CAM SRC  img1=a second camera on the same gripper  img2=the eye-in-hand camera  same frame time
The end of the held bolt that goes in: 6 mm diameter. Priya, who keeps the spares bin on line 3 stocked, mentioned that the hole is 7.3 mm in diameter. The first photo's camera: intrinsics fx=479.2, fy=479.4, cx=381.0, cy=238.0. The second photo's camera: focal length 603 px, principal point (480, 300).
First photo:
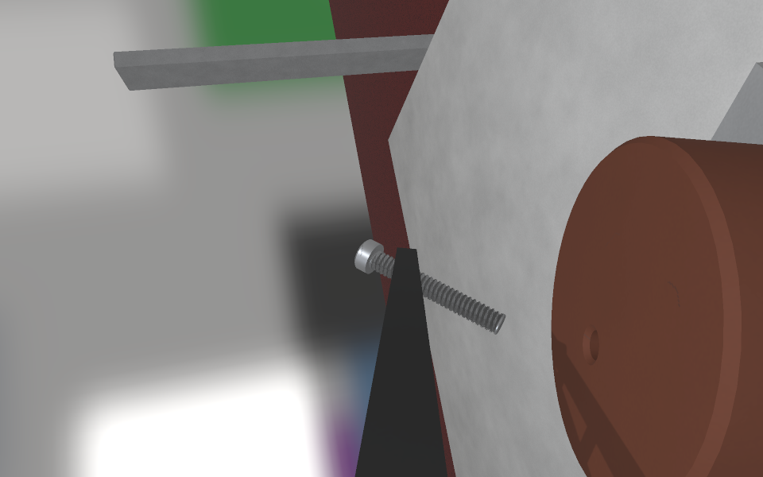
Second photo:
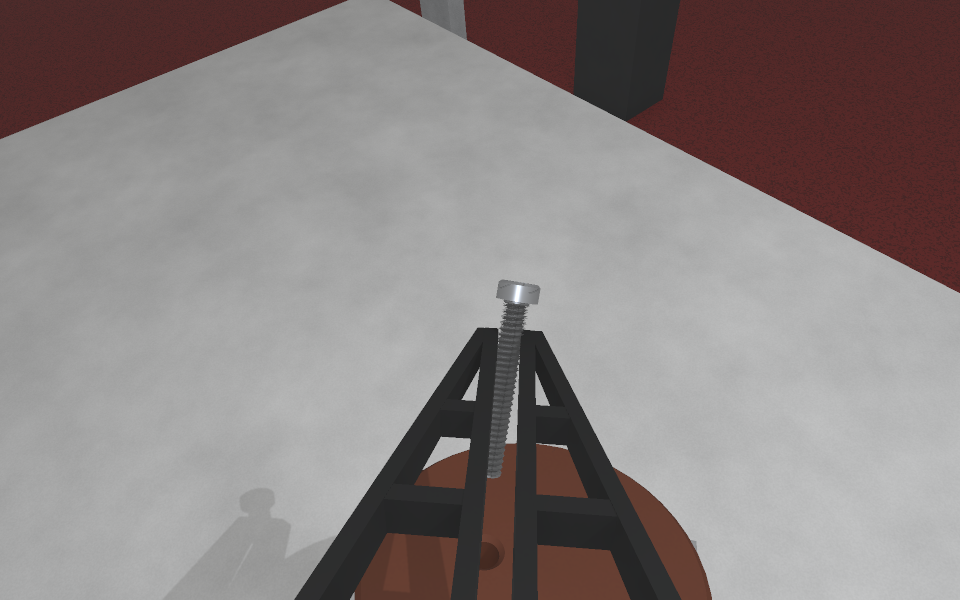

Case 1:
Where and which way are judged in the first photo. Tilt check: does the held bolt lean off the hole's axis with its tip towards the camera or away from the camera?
Towards
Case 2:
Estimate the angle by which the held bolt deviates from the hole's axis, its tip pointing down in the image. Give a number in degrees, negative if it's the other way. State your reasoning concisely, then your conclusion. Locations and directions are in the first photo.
Tip at (501, 325)
30 mm back along its center line: (401, 273)
If it were straight, that would be at (383, 314)
The difference has a component of 44.3 px up in the image
At about 3.77 px/mm, that's 44.3 / 3.77 = 11.8 mm
Its rear end leans asin(11.8 / 30) = 23° that way, so its tip points down in the image
=> 23
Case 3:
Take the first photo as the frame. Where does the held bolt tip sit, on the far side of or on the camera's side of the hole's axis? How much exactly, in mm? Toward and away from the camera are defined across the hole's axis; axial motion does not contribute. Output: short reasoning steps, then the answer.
The first photo: tip at (501, 325), hole at (590, 344)
The second photo: tip at (487, 473), hole at (484, 551)
Let g be the gap along the axis, d the offset away from the first photo's camera, and s the offset downward in the first photo
s ≈ -2.8 mm
In the first photo it looks 20.9 mm out along the axis: 0.93 g + 0.38 d = 20.9
In the second photo it looks 0.1 mm across the axis (right is positive): -0.63 d - 0.78 s = 0.1
Solving: g = 21.1 mm, d = 3.3 mm
=> 3.3 mm to the far side
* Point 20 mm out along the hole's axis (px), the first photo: (508, 337)
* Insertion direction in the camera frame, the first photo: [1.00, 0.09, -0.03]
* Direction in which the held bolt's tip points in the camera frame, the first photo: [0.83, 0.41, -0.38]
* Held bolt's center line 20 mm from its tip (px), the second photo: (502, 385)
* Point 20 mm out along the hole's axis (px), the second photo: (486, 492)
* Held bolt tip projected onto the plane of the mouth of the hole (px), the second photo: (485, 536)
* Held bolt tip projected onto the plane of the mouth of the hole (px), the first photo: (585, 332)
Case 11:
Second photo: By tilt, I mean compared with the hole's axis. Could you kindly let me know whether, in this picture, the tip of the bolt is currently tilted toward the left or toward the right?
The tip is tilted toward the left.
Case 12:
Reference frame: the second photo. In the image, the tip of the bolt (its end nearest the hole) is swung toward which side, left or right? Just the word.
left
